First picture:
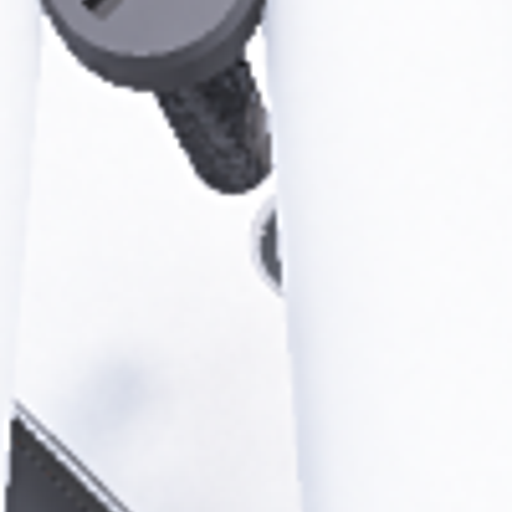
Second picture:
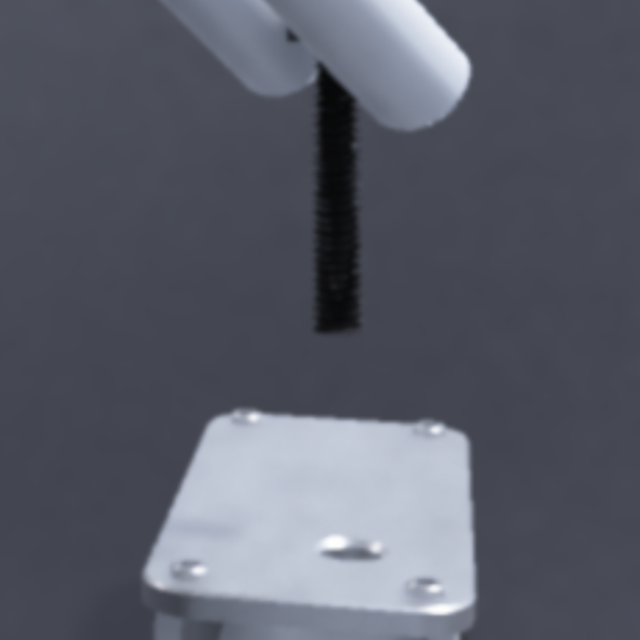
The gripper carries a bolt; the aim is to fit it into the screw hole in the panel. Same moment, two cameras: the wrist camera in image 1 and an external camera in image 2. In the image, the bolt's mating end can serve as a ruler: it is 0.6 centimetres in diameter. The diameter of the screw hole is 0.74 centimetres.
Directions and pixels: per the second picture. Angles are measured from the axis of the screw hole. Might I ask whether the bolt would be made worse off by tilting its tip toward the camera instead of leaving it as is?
Yes
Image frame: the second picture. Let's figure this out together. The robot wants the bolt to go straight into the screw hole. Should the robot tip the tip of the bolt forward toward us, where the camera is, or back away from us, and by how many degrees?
Back away from us, 4 degrees.
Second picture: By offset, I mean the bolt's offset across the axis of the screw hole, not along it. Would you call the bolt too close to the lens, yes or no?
No
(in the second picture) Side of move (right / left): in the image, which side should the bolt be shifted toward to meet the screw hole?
Right
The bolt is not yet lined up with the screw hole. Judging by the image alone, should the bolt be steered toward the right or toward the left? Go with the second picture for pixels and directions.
Toward the right
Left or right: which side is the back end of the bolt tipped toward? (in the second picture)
Left
